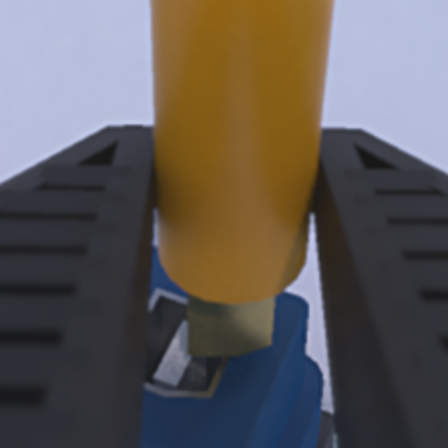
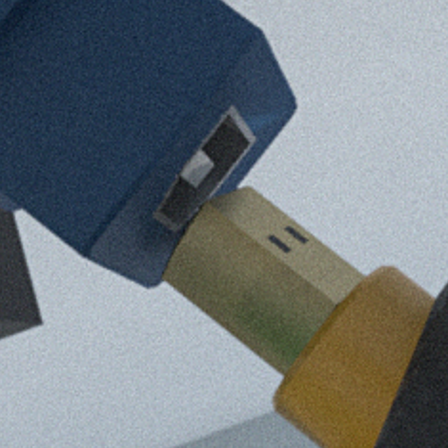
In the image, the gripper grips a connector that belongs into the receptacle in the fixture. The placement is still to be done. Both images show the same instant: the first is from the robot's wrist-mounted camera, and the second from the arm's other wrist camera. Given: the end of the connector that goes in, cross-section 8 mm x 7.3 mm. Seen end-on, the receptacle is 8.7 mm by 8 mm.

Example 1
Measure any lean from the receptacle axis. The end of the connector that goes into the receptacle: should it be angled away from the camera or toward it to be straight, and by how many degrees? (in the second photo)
Away from the camera, 2.2°
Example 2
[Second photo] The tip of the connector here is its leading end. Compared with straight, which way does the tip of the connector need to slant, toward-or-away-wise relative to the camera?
Away from the camera
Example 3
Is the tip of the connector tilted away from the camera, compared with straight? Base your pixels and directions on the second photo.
No
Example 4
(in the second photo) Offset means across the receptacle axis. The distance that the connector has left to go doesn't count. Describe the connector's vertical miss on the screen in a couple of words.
Too far down
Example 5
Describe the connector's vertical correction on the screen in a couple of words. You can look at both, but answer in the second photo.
Move it up
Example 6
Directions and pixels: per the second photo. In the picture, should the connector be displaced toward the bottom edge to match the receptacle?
No
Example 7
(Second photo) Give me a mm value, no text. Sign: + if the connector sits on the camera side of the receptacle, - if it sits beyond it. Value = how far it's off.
-3.6
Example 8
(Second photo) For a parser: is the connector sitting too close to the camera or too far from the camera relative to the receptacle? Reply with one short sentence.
It is too far from the camera.
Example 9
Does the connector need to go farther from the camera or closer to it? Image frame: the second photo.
Closer to the camera, by 3.6 mm.
